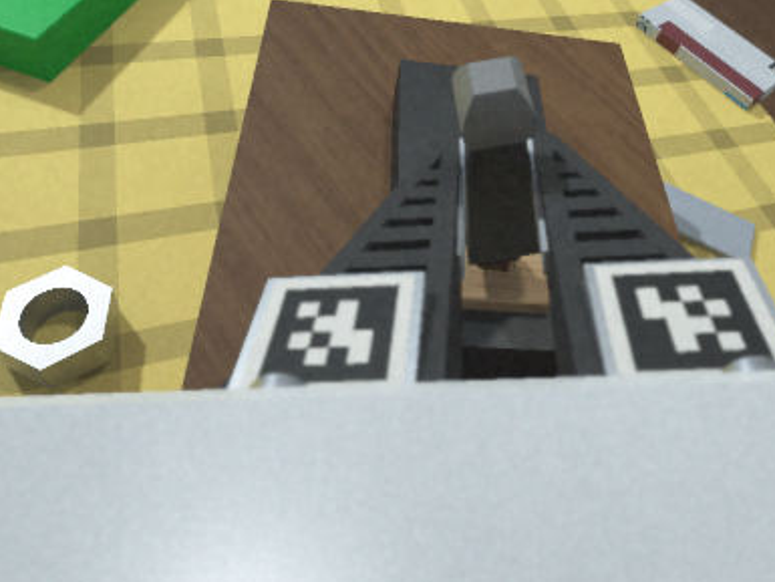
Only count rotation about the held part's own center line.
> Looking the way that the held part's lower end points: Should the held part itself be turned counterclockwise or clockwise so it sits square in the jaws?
clockwise
